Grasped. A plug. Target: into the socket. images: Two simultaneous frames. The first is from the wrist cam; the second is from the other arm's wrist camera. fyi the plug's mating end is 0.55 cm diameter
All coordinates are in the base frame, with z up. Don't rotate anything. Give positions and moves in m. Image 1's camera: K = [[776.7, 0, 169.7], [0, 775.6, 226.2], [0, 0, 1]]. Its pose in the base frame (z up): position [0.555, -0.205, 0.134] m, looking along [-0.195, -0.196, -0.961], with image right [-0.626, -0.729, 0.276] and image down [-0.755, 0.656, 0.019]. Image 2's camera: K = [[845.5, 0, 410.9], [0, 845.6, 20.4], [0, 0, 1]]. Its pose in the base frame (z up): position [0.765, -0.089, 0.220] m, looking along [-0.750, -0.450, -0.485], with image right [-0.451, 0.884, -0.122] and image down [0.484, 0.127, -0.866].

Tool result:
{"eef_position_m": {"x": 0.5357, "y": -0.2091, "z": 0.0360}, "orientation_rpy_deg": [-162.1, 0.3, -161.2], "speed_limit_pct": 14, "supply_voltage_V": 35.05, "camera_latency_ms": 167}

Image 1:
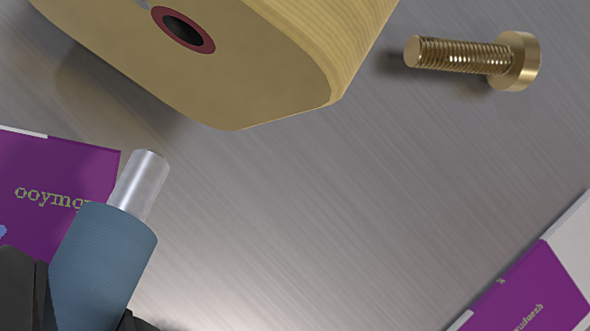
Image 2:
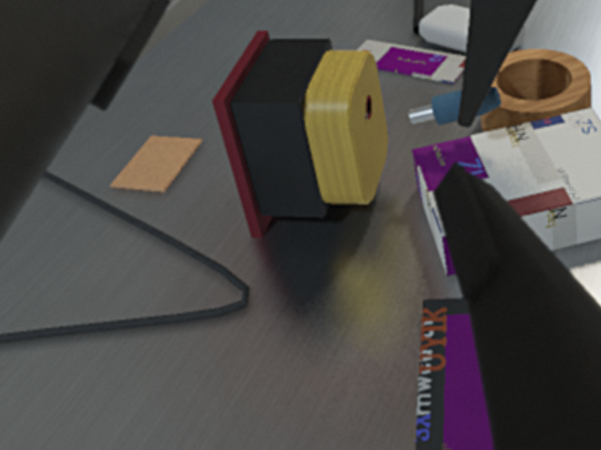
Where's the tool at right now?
{"x": 0.5357, "y": -0.2091, "z": 0.0360}
